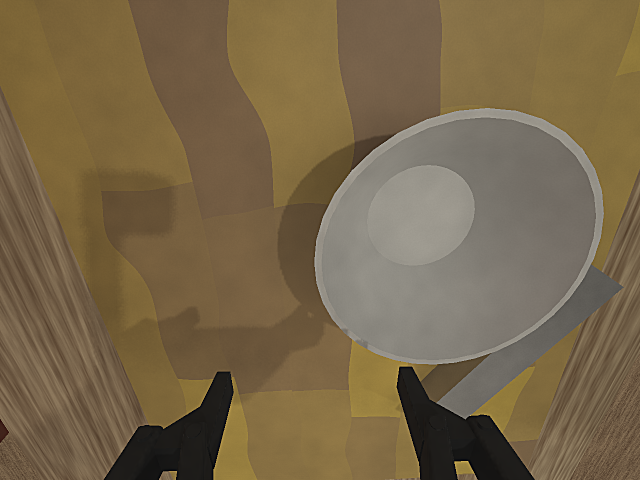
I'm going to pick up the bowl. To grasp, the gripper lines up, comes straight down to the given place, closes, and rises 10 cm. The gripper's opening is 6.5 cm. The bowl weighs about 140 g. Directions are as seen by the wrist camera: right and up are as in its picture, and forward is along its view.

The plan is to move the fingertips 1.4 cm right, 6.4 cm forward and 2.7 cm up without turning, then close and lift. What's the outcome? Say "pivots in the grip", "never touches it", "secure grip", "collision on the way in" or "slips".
pivots in the grip

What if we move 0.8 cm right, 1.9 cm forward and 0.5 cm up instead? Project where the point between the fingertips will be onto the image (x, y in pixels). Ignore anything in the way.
(333, 350)

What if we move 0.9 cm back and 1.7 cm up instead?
(315, 342)
